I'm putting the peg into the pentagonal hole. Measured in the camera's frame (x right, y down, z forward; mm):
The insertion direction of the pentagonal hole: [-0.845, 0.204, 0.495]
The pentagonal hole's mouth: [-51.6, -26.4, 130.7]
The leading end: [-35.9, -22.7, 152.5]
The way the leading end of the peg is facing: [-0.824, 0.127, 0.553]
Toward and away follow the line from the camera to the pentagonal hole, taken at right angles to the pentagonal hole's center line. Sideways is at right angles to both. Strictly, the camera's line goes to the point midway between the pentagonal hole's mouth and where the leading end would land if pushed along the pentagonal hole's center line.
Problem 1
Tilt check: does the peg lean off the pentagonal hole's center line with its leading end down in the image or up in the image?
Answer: up

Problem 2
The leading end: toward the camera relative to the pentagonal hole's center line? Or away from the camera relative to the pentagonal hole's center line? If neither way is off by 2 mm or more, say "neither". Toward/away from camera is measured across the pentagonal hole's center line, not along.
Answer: away

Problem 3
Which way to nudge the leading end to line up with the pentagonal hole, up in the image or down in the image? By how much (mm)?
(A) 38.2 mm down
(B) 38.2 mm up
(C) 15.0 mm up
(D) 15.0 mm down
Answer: C

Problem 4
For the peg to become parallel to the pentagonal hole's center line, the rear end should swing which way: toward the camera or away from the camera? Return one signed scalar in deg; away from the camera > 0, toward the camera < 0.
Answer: 5
